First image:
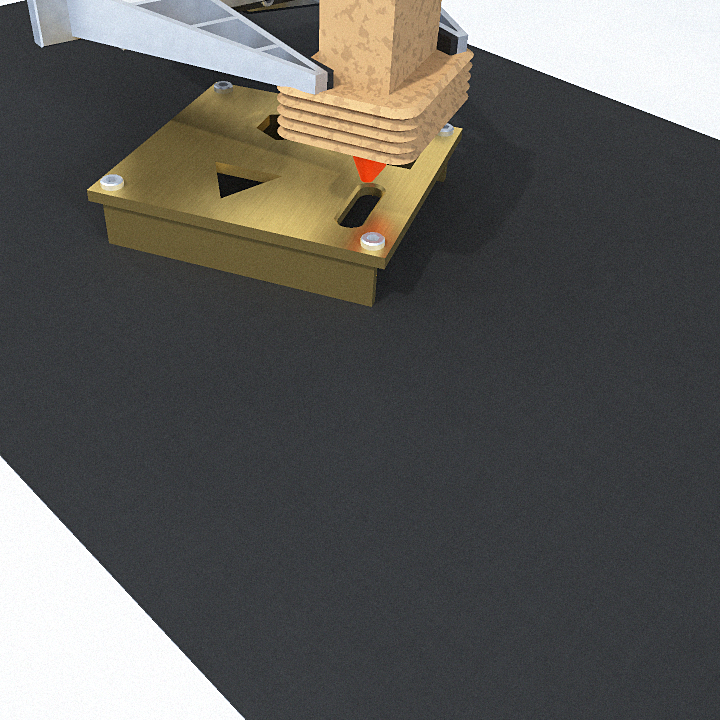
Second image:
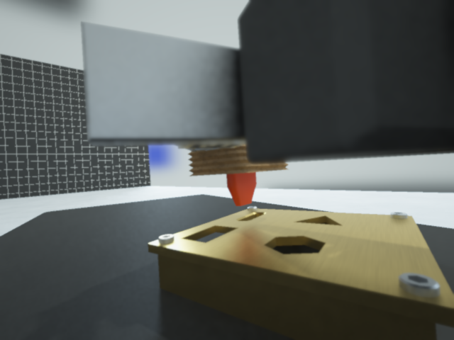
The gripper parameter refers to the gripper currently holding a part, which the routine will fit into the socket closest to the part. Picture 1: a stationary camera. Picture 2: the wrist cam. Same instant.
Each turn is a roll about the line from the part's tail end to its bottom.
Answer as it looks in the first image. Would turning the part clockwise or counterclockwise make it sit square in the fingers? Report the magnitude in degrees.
clockwise, 28°

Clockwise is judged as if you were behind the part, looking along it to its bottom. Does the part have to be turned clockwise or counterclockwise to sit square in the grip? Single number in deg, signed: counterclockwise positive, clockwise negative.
-28
